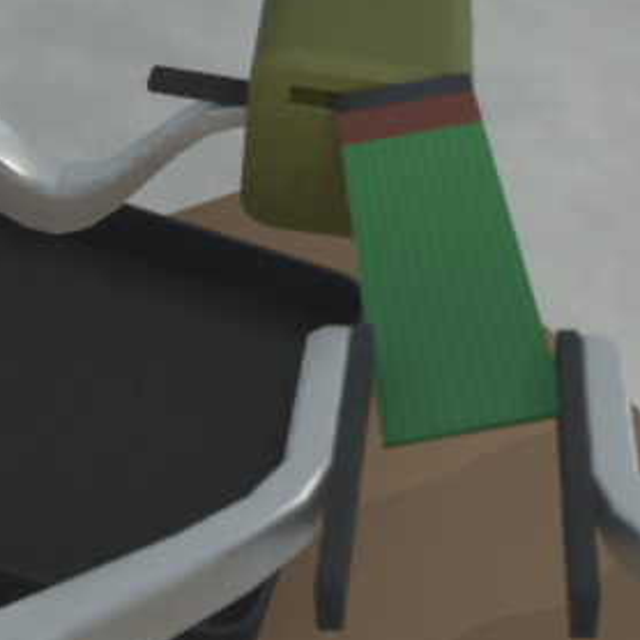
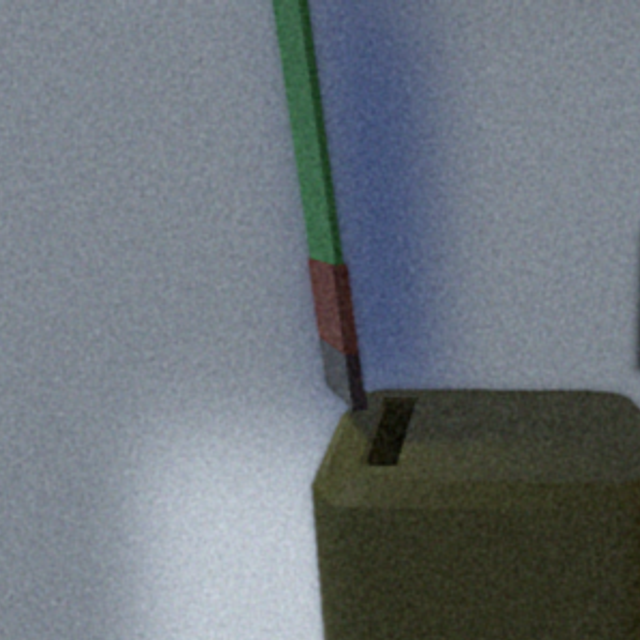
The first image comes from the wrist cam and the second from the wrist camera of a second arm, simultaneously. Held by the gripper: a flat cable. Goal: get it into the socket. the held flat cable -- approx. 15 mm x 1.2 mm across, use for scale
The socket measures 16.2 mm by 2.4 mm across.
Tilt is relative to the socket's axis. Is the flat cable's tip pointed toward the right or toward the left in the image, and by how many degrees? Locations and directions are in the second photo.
Toward the right, 4.8°
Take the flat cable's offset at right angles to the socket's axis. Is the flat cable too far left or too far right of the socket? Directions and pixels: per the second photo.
left
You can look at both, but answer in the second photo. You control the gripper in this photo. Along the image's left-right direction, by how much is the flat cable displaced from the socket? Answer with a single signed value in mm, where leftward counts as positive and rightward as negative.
+3.4 mm
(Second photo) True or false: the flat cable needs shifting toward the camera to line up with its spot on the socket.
True
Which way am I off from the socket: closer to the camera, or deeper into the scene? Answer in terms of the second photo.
Deeper into the scene.
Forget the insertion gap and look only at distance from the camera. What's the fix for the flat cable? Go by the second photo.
Move it toward the camera.
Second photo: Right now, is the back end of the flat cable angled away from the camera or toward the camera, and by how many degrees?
Away from the camera, 7.3 degrees
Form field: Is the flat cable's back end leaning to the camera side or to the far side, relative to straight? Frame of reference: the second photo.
The back end leans 7.3° to the far side.
